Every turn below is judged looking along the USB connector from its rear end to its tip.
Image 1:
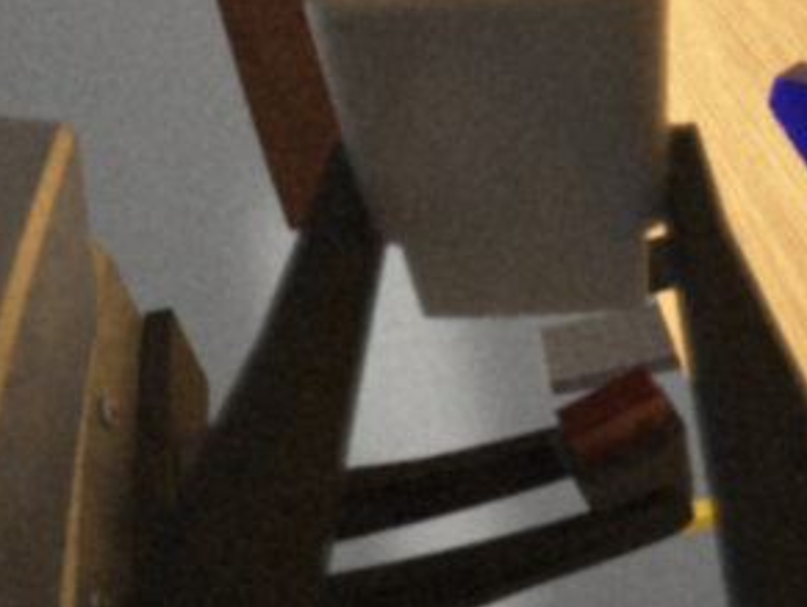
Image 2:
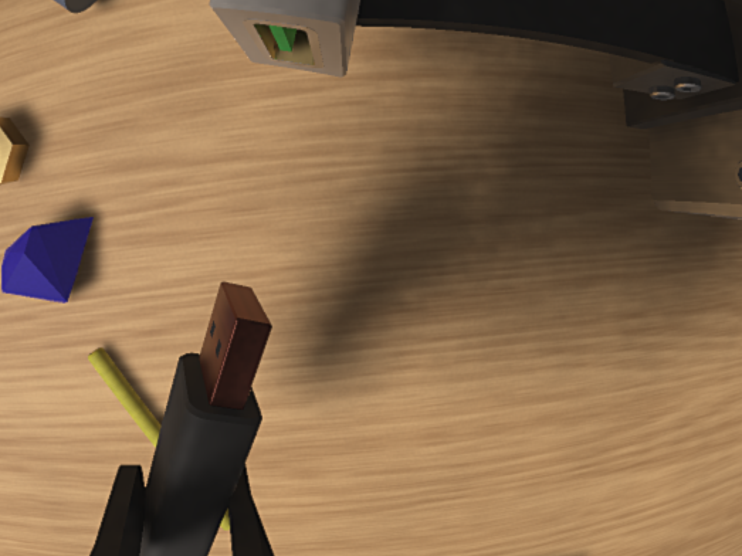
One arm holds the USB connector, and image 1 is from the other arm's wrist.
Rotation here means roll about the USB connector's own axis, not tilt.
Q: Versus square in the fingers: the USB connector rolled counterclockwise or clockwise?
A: Clockwise

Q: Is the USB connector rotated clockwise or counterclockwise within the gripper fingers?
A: Clockwise
